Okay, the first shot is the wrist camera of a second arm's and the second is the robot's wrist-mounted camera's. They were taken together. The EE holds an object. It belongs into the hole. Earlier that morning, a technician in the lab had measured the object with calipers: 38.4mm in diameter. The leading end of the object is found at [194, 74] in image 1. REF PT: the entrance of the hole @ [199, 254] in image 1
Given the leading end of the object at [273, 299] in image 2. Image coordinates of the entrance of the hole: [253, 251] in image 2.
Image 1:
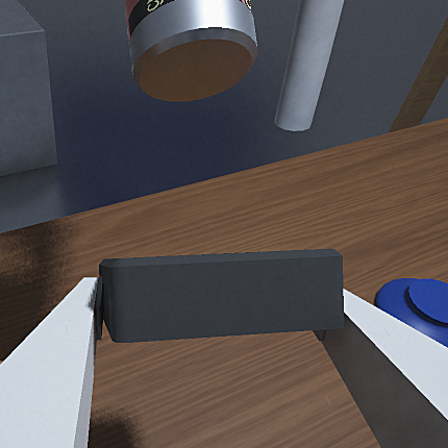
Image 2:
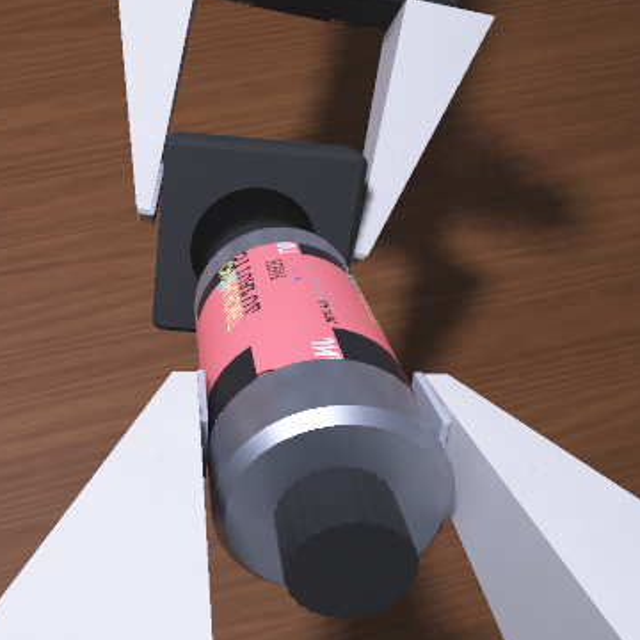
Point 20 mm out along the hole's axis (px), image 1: [196, 191]
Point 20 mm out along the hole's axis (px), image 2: [259, 268]
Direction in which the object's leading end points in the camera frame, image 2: [-0.02, -0.52, 0.86]
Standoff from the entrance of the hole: 55.8 mm
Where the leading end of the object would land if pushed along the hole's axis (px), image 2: [254, 244]
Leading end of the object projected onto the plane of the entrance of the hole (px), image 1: [201, 254]
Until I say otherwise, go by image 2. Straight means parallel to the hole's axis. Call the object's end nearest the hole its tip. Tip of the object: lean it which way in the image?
Right
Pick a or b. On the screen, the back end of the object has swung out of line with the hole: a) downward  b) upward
a
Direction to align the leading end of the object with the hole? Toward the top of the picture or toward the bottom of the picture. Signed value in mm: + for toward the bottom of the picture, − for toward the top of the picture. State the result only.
2.4
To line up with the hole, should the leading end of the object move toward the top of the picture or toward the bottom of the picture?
Down
